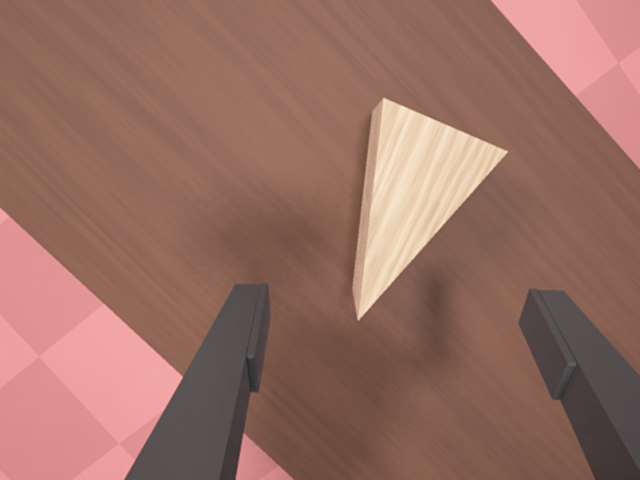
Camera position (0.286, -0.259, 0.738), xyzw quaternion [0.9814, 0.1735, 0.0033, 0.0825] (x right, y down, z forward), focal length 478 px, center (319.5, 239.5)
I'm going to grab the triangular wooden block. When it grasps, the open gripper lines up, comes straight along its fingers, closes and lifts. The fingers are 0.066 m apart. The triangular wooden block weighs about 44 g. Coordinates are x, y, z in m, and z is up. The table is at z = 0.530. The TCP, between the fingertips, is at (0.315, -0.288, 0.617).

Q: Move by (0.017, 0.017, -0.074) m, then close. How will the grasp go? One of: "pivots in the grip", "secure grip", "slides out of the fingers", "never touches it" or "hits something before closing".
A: secure grip

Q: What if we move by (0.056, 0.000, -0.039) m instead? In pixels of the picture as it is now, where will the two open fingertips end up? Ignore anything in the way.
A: (434, 321) and (626, 325)

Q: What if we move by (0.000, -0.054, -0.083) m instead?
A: (253, 356) and (400, 359)

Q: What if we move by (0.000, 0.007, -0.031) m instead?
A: (288, 252) and (493, 256)

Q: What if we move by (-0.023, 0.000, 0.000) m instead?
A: (185, 270) and (439, 275)

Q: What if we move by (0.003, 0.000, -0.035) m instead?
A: (292, 273) and (489, 277)

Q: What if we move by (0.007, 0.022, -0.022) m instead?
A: (325, 222) and (546, 226)

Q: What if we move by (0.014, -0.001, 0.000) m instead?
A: (318, 321) and (570, 327)
